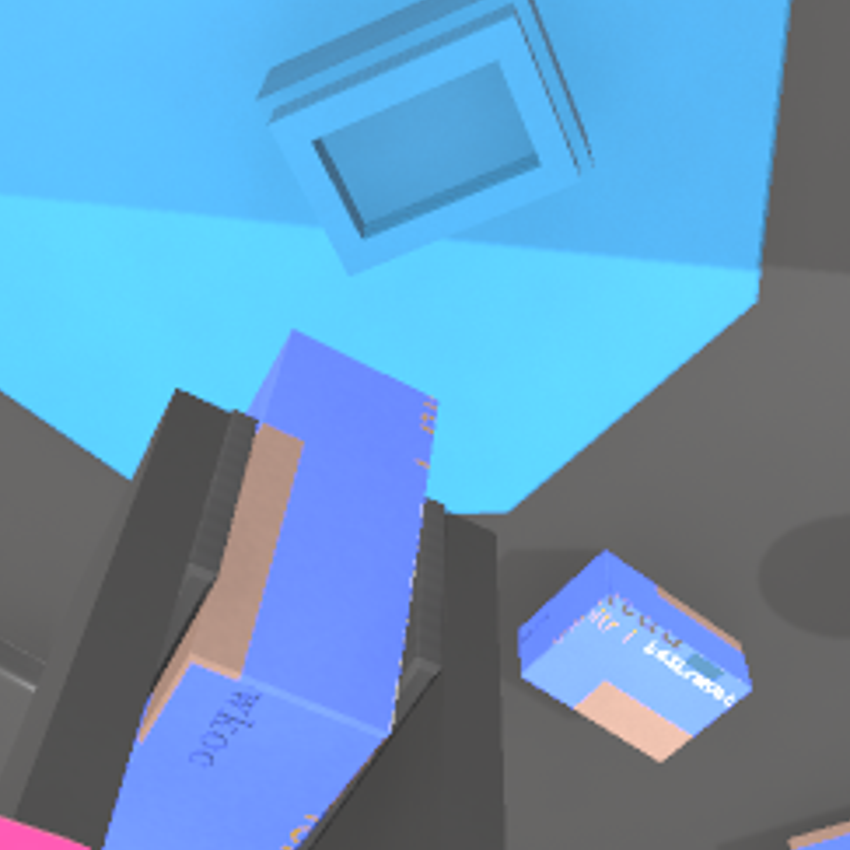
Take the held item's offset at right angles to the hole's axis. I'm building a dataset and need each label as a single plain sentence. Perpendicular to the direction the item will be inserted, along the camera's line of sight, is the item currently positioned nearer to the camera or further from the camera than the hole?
It is positioned further from the camera.
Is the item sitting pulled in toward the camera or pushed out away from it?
Pushed out away from the camera, 4.7 mm.
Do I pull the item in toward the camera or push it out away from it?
Pull it in toward the camera, 4.7 mm.
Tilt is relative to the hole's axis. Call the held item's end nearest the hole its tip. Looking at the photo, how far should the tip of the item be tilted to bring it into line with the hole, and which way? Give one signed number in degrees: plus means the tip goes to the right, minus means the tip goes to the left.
-3°
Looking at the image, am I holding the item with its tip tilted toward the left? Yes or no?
No
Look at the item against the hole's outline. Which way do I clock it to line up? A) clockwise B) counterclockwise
A
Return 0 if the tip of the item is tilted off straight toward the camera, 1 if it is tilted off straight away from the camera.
0
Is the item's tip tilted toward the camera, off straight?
Yes.
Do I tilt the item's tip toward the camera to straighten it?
No.
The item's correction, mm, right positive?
9.0 mm
